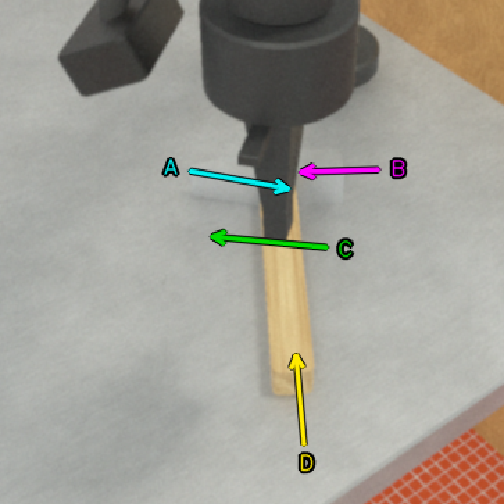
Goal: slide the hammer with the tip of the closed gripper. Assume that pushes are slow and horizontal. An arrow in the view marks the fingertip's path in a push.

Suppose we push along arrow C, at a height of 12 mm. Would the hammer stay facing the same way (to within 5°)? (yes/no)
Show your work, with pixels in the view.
The push goes from (326, 247) to (212, 236).
In the view, it goes mostly left.
The center of mass is at (281, 186).
The push's line passes below the center of mass.
Pushing left, below the center of mass, turns it clockwise.
Answer: no
